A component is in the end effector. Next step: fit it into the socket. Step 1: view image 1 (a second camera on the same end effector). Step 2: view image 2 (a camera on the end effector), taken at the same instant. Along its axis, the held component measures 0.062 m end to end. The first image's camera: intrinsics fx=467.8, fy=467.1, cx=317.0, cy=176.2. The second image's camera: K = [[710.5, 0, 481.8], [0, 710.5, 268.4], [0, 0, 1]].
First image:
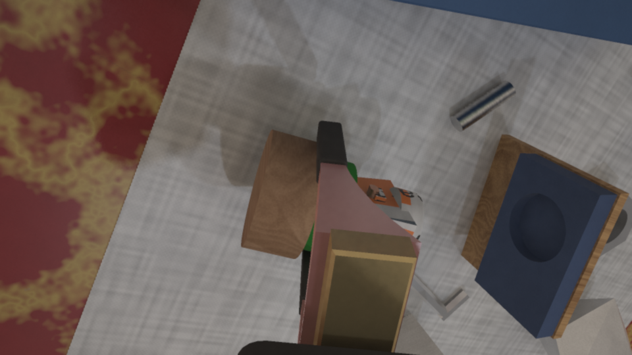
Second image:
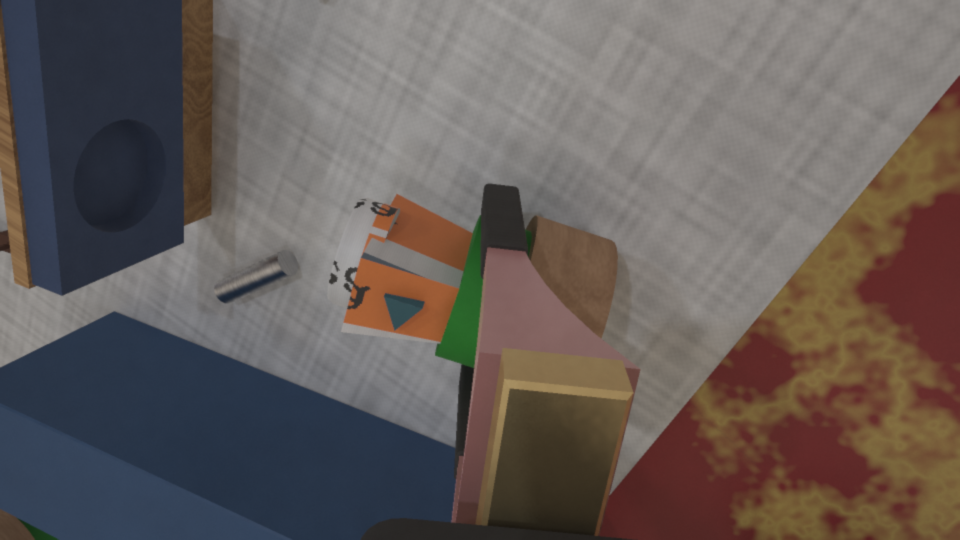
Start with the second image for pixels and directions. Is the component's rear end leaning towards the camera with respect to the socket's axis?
No
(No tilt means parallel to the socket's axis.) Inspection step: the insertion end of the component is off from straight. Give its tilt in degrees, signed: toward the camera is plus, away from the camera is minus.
18°
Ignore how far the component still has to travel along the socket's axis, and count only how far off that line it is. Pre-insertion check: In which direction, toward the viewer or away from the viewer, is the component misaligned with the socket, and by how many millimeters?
Away from the viewer, 3.7 mm
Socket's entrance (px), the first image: (535, 227)
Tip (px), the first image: (408, 226)
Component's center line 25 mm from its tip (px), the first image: (349, 211)
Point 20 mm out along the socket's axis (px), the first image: (501, 229)
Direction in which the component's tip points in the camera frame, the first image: [0.95, 0.25, 0.19]
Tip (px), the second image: (345, 249)
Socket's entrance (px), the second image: (123, 176)
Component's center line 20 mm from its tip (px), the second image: (422, 273)
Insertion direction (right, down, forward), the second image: [-0.92, -0.30, 0.26]
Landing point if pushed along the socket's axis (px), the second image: (133, 178)
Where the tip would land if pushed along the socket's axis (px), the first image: (531, 220)
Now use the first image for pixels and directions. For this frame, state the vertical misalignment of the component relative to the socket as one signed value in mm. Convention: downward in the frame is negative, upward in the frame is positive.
+3.0 mm
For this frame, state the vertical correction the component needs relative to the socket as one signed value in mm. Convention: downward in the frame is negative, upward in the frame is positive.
-3.0 mm
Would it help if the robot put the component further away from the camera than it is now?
No
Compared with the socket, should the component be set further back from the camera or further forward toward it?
Further forward
